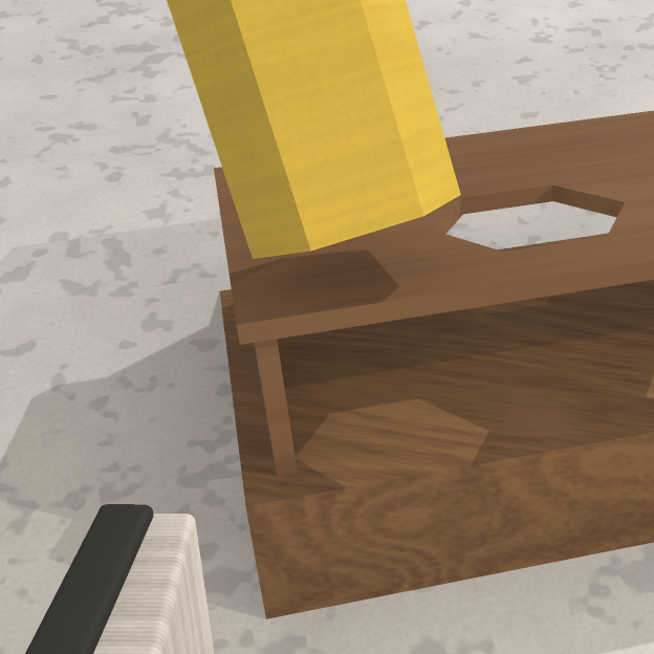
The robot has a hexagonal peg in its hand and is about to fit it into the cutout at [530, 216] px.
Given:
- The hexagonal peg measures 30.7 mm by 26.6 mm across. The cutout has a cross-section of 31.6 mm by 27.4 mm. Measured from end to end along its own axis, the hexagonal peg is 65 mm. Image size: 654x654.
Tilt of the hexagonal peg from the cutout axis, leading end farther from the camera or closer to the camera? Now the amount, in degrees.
Closer, 13°
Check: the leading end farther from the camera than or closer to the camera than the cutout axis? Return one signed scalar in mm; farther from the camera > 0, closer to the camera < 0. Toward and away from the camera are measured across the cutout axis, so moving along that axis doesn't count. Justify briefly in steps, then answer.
Leading end at (357, 226), cutout at (530, 216)
Gap along the axis ≈ 7.0 mm
Pushed straight in, it lands at (363, 272)
Its miss has a component of 43.5 px closer to the camera
Scale that way ≈ 2.3 px/mm
Offset = 43.5 / 2.3 = 18.9 mm
Answer: -18.9
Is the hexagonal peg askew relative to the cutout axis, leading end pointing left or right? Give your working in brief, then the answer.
Leading end at (357, 226)
20 mm back along its center line: (314, 85)
If it were straight, that would be at (341, 83)
The difference has a component of 30.0 px left
At about 7.42 px/mm, that's 30.0 / 7.42 = 4.0 mm
Its rear end leans asin(4.0 / 20) = 12° that way, so its leading end points right
Answer: Right
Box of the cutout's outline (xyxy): [436, 186, 622, 249]
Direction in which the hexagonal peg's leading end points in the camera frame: [0.28, 0.93, 0.24]
